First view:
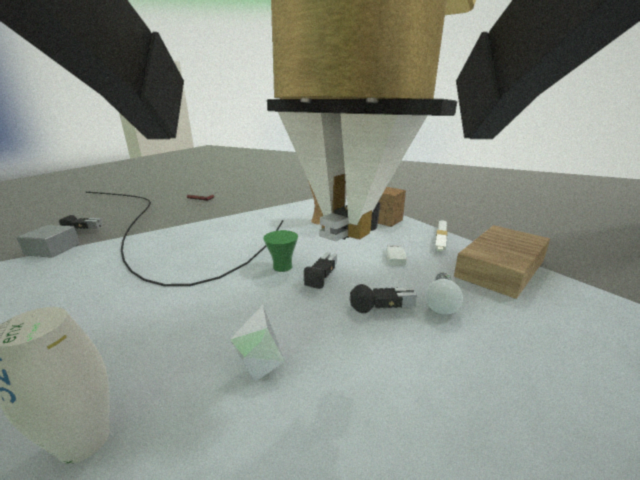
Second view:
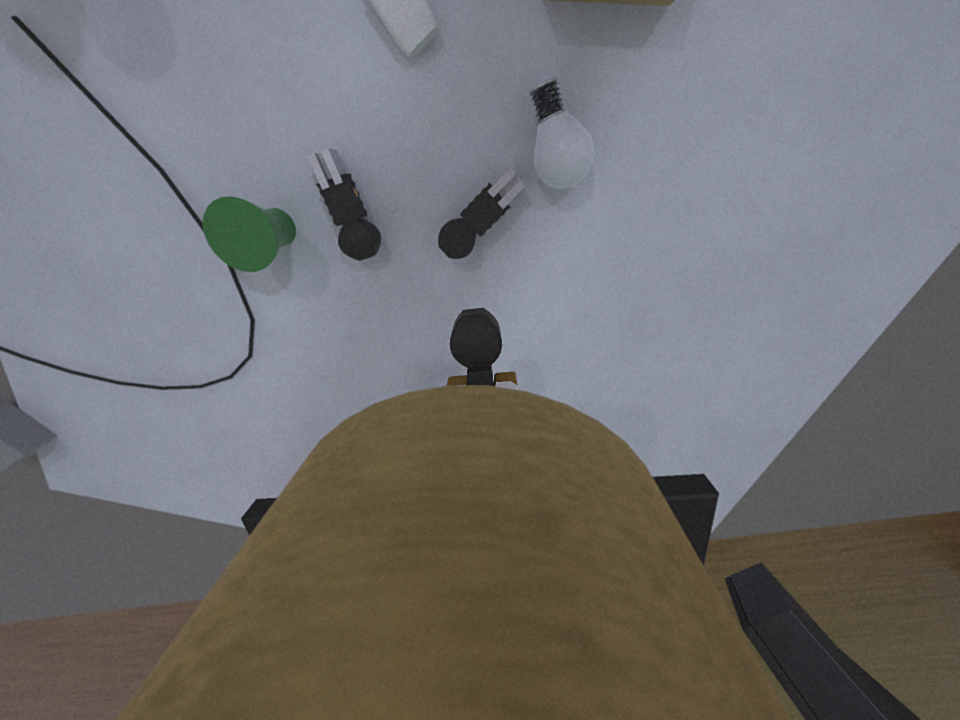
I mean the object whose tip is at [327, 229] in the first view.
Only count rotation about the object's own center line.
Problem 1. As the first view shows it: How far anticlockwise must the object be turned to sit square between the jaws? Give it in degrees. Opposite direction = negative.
2
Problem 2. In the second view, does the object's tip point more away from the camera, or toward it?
away
